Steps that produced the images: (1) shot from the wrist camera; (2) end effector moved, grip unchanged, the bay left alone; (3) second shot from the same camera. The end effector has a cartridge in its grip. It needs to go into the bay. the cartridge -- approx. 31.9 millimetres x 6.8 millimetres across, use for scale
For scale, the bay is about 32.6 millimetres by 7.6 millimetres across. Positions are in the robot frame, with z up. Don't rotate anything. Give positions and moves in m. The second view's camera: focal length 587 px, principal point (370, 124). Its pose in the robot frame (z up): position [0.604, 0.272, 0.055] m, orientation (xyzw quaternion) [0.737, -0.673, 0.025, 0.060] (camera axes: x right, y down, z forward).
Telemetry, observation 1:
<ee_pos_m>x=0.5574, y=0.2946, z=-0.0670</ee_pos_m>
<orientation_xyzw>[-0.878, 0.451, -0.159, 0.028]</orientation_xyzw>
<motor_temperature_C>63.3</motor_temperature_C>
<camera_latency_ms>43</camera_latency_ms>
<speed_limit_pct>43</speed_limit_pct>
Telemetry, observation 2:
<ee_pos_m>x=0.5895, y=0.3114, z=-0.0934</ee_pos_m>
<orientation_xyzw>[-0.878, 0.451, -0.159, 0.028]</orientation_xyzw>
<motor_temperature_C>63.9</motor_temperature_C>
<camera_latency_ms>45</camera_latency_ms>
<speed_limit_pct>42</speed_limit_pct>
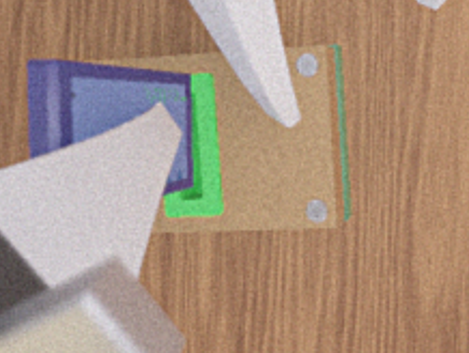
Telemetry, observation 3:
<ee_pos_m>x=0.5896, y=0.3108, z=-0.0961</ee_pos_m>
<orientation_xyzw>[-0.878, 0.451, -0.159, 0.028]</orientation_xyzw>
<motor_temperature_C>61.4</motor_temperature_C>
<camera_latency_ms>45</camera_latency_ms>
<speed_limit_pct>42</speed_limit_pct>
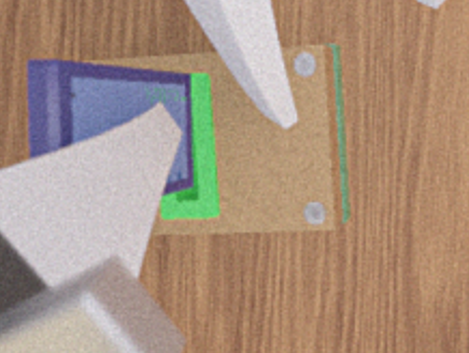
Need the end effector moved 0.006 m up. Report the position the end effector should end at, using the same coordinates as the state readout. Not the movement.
x=0.5896, y=0.3108, z=-0.0901
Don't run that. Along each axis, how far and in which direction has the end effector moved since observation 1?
x=0.0322, y=0.0162, z=-0.0291
